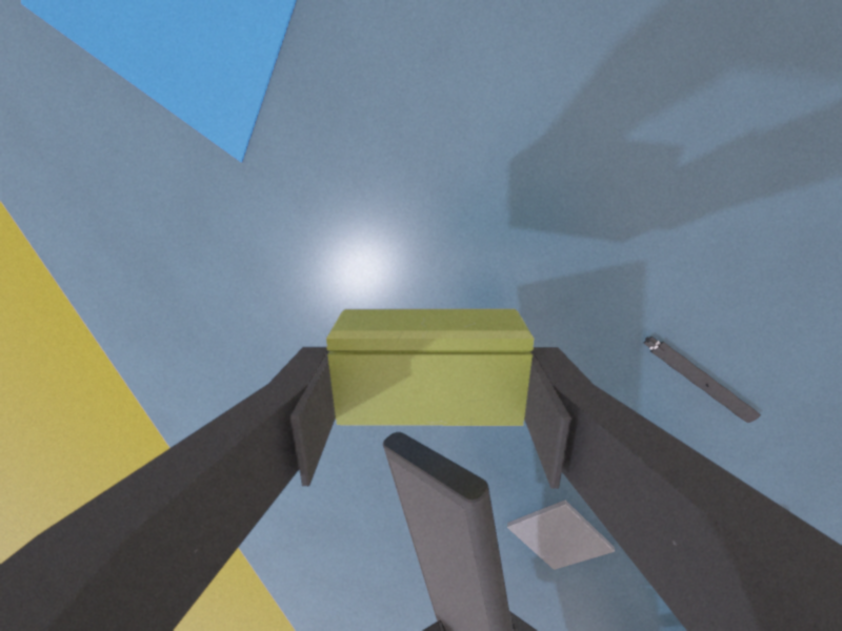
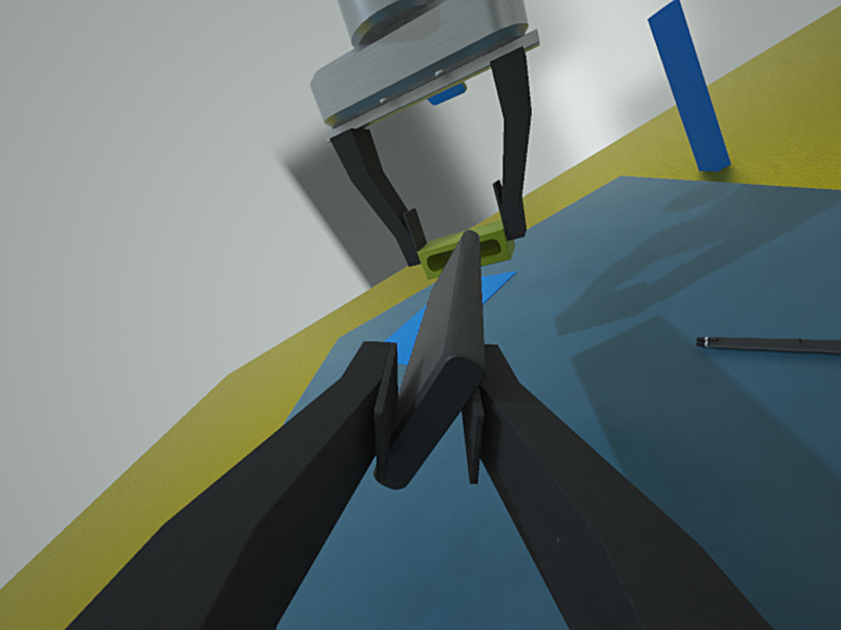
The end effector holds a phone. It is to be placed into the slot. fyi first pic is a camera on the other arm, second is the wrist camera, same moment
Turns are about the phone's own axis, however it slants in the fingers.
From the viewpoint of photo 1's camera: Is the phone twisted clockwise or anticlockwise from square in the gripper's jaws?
anticlockwise

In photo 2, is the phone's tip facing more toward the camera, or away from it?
away
